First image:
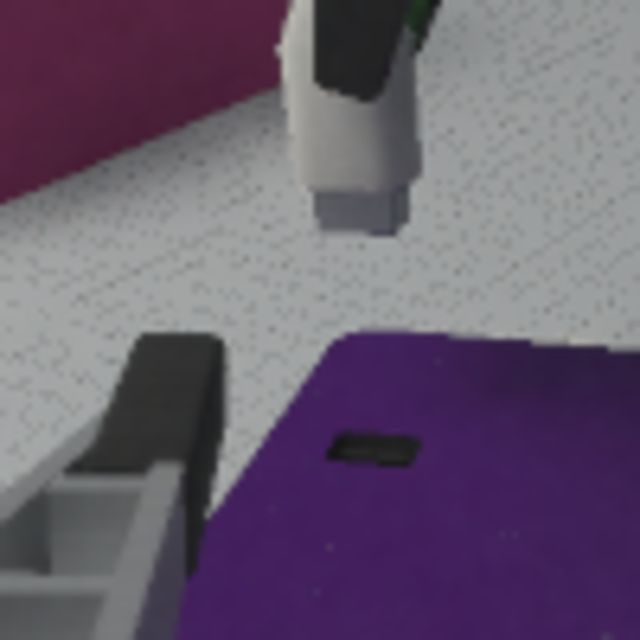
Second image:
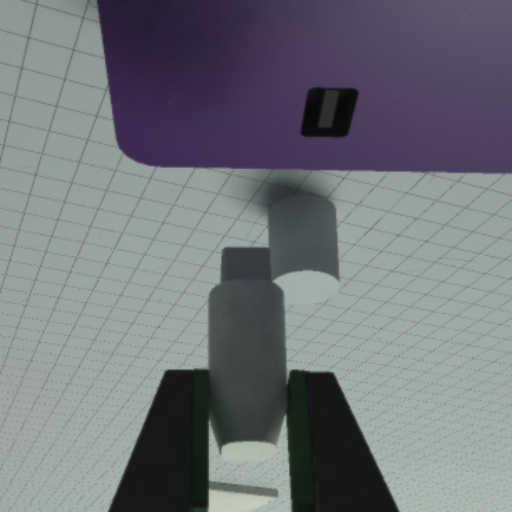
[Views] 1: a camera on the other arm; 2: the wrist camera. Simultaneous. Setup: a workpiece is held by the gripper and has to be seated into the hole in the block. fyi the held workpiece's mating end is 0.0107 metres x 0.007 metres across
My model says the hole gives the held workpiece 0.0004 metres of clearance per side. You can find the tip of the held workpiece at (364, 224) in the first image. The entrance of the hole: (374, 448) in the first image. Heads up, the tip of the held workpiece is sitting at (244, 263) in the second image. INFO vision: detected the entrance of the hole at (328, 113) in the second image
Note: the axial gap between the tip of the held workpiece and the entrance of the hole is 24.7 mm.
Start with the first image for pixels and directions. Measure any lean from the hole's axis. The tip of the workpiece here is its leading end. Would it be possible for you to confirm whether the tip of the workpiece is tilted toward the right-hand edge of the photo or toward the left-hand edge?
It is tilted toward the right-hand edge.

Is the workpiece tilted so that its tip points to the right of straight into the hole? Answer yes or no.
yes

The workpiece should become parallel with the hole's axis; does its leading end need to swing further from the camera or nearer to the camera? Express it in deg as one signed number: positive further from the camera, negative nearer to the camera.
0

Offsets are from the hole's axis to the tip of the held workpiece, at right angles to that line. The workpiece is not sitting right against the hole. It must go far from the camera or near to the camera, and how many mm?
Near to the camera, by 14 mm.

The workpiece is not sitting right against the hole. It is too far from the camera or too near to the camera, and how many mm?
Too far from the camera, by 14 mm.
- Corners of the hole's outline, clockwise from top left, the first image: (339, 429), (426, 438), (410, 469), (321, 459)
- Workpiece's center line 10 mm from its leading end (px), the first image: (356, 149)
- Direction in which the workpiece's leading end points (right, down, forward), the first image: [0.09, 0.88, 0.46]
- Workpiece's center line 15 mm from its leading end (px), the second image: (246, 356)
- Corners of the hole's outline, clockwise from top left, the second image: (308, 87), (360, 88), (347, 137), (299, 136)
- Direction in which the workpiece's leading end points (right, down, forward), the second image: [-0.01, -0.95, 0.30]
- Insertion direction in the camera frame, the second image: [0.00, -0.94, 0.34]
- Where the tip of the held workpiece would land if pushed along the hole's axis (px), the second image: (243, 128)
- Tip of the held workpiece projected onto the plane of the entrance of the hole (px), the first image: (373, 397)
